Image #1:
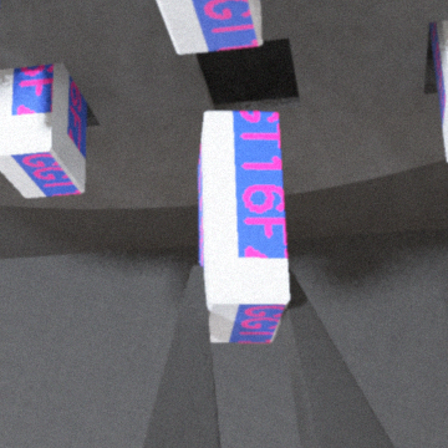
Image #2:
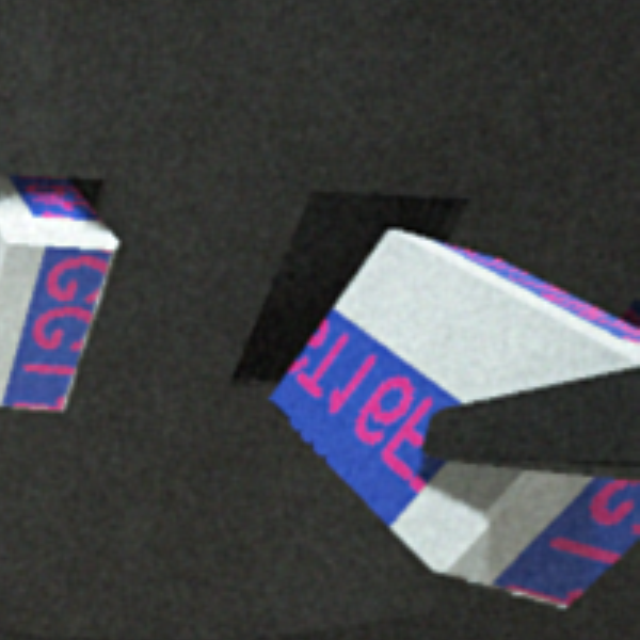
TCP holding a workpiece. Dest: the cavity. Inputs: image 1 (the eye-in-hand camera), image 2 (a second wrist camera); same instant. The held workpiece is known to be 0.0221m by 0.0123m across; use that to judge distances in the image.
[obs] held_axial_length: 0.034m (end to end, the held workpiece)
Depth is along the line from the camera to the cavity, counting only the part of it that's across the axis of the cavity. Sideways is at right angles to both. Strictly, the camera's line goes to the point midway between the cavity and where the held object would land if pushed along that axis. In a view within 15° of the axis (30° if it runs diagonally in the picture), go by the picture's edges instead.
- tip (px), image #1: (235, 140)
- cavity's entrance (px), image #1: (248, 79)
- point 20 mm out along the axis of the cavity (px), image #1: (253, 179)
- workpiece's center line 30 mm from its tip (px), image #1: (242, 301)
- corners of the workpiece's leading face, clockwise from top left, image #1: (207, 111), (274, 111), (261, 166), (201, 166)
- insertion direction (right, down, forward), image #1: [0.00, -0.92, 0.39]
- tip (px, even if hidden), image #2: (375, 332)
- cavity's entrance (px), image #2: (340, 298)
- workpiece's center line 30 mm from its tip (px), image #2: (565, 470)
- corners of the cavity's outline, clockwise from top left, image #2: (312, 190), (470, 199), (365, 395), (228, 384)
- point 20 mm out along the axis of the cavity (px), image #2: (430, 376)
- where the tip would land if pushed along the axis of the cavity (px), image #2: (322, 287)
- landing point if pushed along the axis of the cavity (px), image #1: (233, 77)
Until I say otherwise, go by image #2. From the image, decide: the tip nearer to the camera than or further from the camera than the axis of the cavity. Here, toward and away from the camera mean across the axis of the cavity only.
nearer
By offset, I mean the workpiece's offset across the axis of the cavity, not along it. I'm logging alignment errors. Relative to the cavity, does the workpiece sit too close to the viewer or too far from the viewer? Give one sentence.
It sits too close to the viewer.
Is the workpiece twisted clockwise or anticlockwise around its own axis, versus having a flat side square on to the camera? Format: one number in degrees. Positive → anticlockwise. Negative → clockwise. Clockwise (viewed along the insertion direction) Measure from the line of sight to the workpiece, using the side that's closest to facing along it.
17.5
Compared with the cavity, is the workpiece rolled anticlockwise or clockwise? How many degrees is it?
clockwise, 12.6°
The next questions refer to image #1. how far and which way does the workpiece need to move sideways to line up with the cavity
3 mm right
